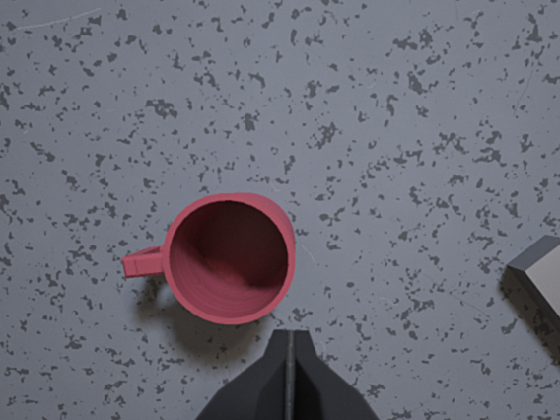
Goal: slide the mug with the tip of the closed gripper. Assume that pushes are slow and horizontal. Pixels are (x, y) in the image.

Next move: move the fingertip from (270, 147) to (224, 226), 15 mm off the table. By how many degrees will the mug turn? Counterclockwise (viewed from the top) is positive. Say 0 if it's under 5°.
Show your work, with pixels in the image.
In the image, it goes mostly down.
The center of mass is at (230, 249). Projected to the push's height, it's at (234, 245).
The push's line passes left of the center of mass.
Pushing down, left of the center of mass, turns it counterclockwise.
Answer: 20
